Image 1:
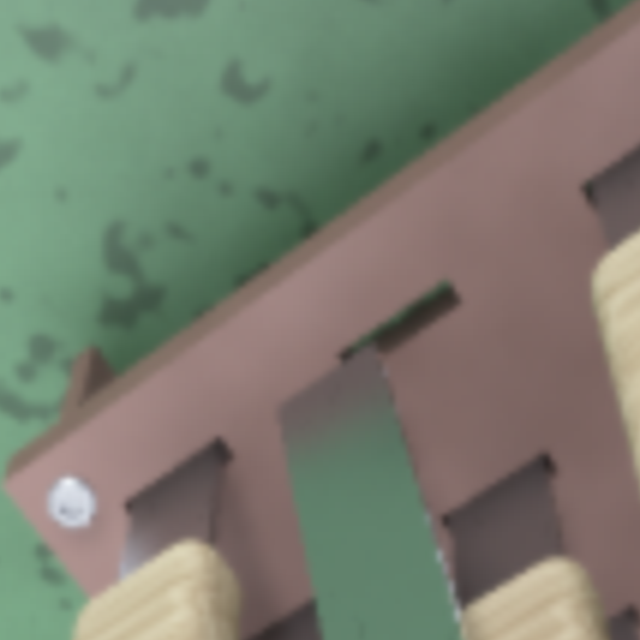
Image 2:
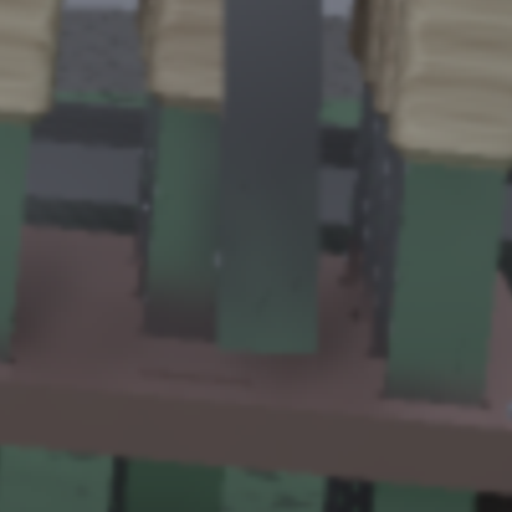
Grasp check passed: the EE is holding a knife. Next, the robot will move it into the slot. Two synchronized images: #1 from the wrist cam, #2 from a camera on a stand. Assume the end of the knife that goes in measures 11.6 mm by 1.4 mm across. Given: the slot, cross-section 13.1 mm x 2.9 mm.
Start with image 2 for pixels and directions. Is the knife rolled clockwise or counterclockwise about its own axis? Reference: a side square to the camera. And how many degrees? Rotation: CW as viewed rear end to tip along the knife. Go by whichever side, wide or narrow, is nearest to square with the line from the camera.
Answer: Counterclockwise, 2°
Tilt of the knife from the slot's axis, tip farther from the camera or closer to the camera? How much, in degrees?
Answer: Closer, 6°
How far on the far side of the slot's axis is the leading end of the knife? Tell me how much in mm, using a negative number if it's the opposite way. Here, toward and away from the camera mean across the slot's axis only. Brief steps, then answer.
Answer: Image 2: tip at x=267, y=352, slot at x=196, y=377
Image 1: tip at x=326, y=377, slot at x=399, y=329
Let g be the gap along the axis, d the offset away from image 2's camera, and s the offset to the right in image 2
s ≈ 7.9 mm
In image 2 it looks 3.8 mm out along the axis: 0.97 g + 0.23 d = 3.8
In image 1 it looks 3.7 mm out along the axis: 0.33 g + 0.86 d + 0.39 s = 3.7
Solving: g = 4.1 mm, d = -0.9 mm
Answer: -0.9
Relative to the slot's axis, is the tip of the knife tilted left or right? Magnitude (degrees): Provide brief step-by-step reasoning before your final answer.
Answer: Tip at x=267, y=352
30 mm back along its center line: x=271, y=93
If it were straight, that would be at x=291, y=97
The difference has a component of 20.2 px left
At about 8.59 px/mm, that's 20.2 / 8.59 = 2.4 mm
Its rear end leans asin(2.4 / 30) = 5° that way, so its tip points right
Answer: Right, 5°
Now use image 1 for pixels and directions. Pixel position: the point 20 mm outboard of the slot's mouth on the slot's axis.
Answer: x=403, y=406
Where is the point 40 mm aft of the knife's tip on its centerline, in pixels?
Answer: x=376, y=573
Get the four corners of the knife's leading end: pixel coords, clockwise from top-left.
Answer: x=277, y=406, x=372, y=341, x=376, y=347, x=280, y=412
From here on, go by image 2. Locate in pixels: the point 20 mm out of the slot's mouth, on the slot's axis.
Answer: x=212, y=209
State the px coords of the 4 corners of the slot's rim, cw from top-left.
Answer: x=139, y=369, x=251, y=380, x=252, y=386, x=140, y=375
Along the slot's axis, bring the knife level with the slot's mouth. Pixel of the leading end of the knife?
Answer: x=263, y=387
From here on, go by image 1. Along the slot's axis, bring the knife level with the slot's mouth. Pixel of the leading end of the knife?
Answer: x=326, y=361
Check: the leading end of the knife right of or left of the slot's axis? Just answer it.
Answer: Left
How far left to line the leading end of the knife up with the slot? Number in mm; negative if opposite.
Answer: -7.5
